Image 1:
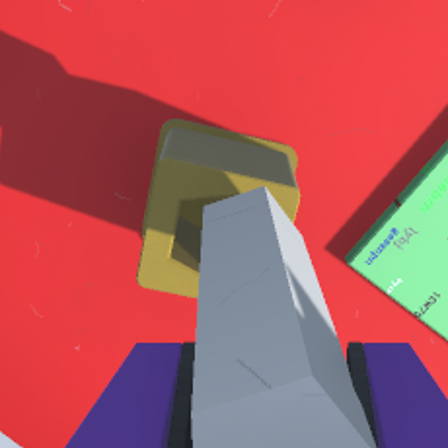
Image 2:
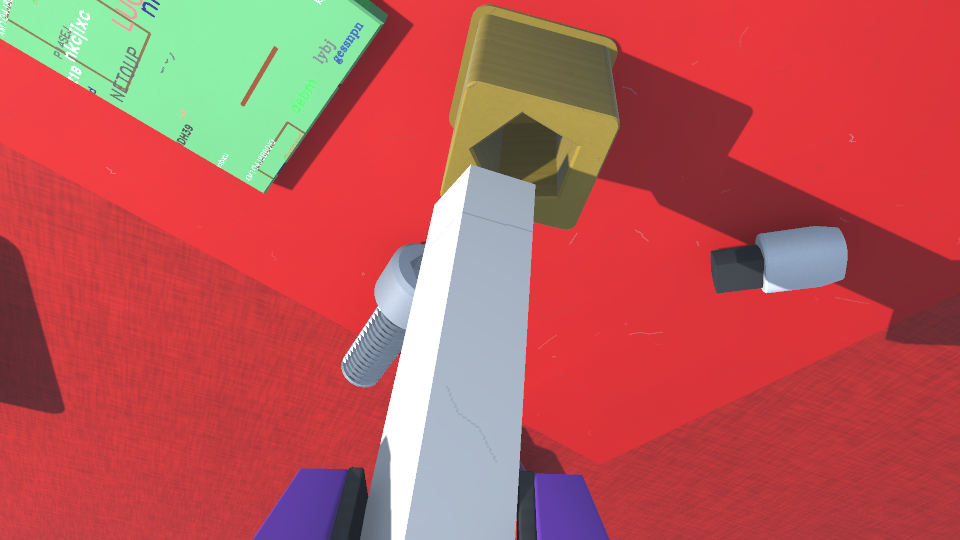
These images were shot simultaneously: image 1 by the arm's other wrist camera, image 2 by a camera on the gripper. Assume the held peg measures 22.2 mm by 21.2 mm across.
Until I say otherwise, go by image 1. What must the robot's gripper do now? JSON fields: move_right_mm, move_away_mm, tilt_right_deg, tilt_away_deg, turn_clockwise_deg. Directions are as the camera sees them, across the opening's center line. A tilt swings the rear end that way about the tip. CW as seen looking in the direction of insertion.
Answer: {"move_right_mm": -7.1, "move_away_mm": 4.3, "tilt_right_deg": -1, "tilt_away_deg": 3, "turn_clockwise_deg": 14}

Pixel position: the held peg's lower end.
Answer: (248, 236)

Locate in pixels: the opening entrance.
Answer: (216, 239)

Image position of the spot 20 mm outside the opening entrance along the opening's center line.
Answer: (215, 270)

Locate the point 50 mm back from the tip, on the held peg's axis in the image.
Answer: (259, 325)

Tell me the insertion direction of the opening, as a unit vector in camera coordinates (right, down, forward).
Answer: [-0.05, -0.43, 0.90]

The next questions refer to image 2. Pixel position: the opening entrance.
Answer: (525, 162)

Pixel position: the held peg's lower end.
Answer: (489, 207)

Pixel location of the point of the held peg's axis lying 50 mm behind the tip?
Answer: (461, 415)

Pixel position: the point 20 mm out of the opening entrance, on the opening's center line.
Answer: (521, 220)

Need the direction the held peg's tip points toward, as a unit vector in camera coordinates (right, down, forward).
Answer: [0.09, -0.71, 0.69]

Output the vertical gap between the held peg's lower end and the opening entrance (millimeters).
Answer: 11 mm

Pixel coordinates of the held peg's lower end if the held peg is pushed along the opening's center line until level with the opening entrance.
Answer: (492, 177)

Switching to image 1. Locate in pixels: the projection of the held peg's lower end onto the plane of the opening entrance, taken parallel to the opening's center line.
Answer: (247, 221)

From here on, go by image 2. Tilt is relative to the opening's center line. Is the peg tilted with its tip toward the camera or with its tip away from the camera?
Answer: It's tilted 3° with its tip toward the camera.

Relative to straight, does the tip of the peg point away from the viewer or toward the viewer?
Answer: toward

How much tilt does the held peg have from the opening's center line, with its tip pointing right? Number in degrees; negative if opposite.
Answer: 1

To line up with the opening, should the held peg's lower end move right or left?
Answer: Right

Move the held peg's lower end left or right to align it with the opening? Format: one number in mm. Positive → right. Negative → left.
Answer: 7
